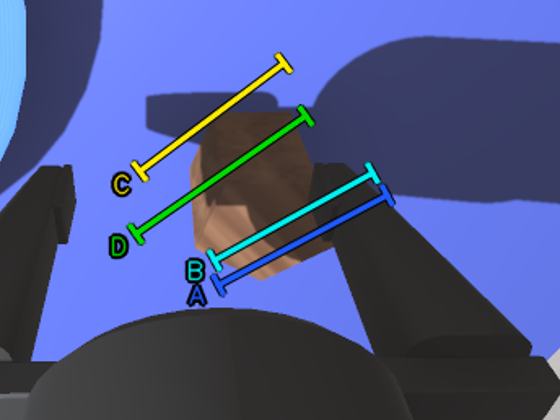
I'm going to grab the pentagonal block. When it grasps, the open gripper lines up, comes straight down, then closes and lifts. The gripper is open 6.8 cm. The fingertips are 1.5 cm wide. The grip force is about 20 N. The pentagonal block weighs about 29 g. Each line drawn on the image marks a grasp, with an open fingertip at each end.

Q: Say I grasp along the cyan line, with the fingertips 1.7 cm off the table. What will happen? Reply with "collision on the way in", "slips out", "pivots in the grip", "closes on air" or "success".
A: success
